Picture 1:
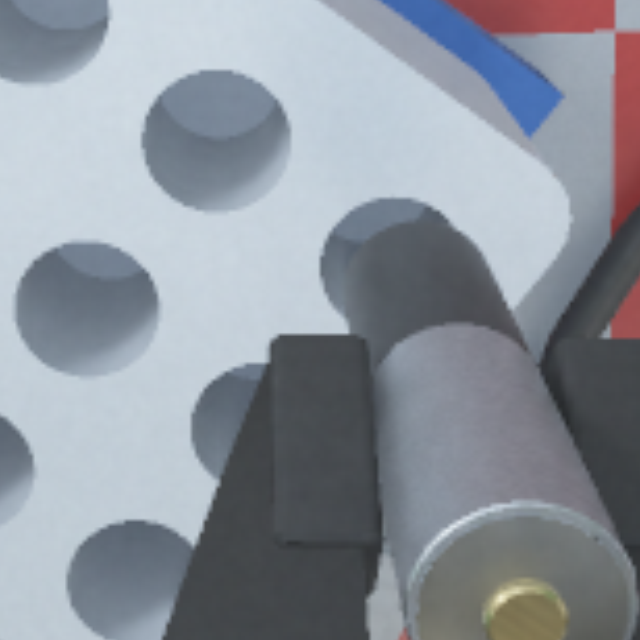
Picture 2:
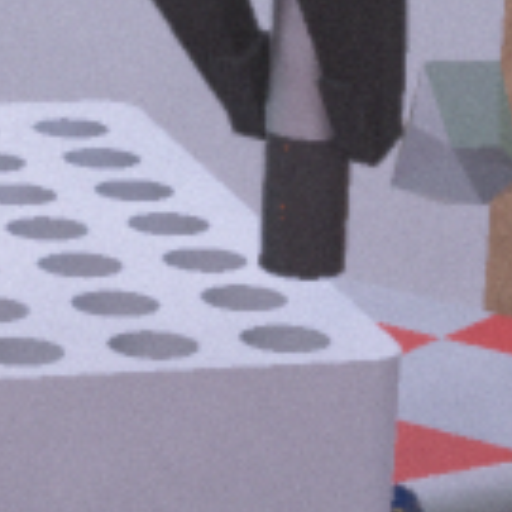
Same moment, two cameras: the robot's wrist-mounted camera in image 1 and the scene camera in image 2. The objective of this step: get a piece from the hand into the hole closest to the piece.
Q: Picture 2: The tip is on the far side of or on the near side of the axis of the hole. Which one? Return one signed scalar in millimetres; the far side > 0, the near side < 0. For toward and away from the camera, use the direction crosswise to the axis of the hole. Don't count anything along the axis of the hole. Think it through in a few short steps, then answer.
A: Picture 2: tip at (301, 268), hole at (285, 338)
Picture 1: tip at (417, 290), hole at (393, 266)
Let g be the gap along the axis, d the offset away from picture 2's camera, and s the offset to the right in picture 2
s ≈ 2.0 mm
In picture 2 it looks 11.7 mm out along the axis: 0.95 g + 0.3 d = 11.7
In picture 1 it looks 2.7 mm out along the axis: 0.38 g - 0.88 d - 0.27 s = 2.7
Solving: g = 11.9 mm, d = 1.4 mm
Answer: 1.4

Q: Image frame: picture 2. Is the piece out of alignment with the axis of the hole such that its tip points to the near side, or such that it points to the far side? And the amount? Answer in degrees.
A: 0 degrees
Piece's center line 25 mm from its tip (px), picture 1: (458, 415)
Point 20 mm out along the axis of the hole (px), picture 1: (418, 349)
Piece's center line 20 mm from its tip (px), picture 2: (307, 151)
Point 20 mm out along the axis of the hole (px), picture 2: (291, 222)
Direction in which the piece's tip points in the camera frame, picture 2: [-0.04, 0.96, 0.27]
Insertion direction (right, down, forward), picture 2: [-0.05, 0.96, 0.27]
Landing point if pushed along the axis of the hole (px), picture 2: (297, 336)
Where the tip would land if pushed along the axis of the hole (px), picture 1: (402, 246)

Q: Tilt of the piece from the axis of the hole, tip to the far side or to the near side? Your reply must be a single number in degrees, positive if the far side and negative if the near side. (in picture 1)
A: 0

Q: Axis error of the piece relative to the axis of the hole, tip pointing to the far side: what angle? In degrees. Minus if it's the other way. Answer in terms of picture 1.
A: 0

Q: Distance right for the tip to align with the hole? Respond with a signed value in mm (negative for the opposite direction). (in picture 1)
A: -1.6

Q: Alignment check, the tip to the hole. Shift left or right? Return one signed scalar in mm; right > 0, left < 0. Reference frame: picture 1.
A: -1.6
